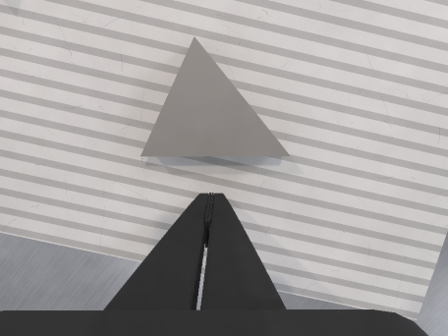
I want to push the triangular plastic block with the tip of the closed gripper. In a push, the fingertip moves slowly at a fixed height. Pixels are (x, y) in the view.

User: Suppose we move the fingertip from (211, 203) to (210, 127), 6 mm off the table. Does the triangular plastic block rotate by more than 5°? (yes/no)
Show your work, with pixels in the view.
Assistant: In the view, it goes mostly up.
The center of mass is at (209, 115).
The push's line passes through the center of mass.
Pushing up, through the center of mass, slides it with almost no turn.
Answer: no
